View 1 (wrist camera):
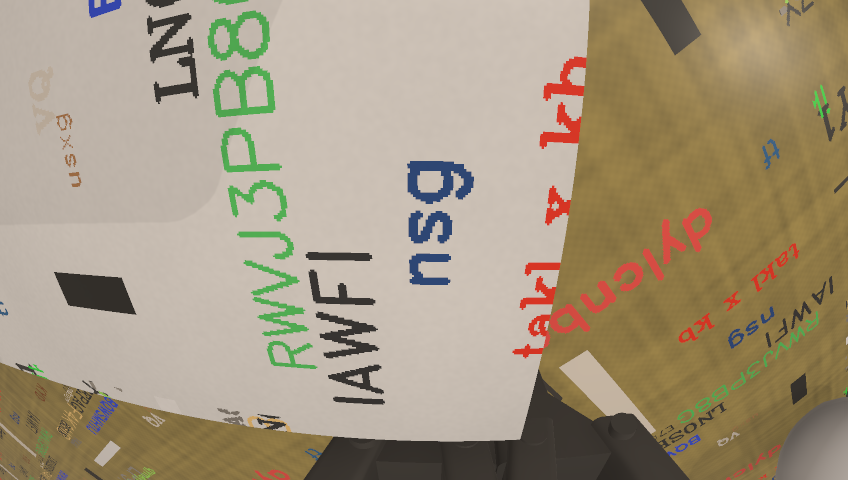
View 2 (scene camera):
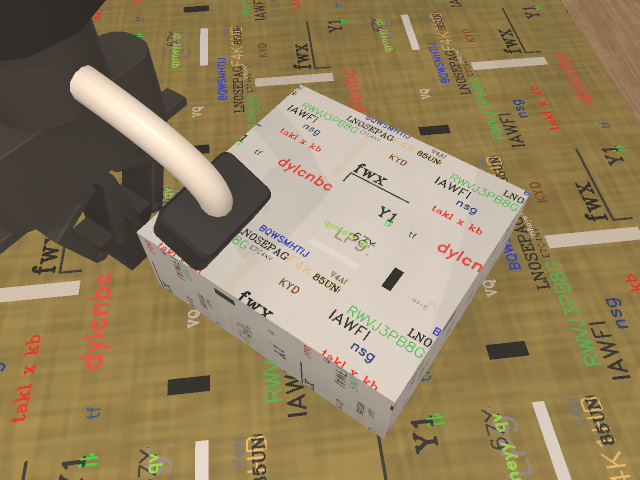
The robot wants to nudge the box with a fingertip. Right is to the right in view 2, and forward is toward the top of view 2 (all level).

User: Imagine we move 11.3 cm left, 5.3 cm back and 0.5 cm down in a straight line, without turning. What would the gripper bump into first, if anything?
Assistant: Nothing
